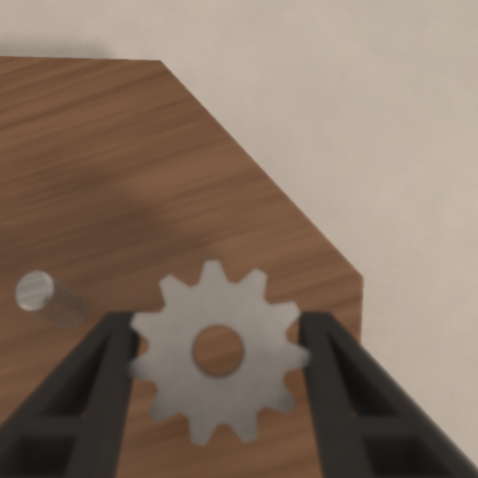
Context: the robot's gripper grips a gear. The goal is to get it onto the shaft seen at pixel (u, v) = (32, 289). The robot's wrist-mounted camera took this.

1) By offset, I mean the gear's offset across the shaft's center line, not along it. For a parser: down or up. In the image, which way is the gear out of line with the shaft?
down
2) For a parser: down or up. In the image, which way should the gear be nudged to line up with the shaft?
up
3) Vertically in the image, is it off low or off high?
Low
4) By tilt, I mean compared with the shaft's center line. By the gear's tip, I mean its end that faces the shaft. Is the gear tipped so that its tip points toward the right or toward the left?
Its tip points toward the left.
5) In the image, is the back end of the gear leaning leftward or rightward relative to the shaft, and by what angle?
Rightward, 7.3°
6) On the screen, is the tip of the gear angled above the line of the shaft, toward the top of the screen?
Yes
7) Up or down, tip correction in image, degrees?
Down 10.8°
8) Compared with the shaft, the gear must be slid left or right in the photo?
Left
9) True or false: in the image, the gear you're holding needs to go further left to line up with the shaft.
True
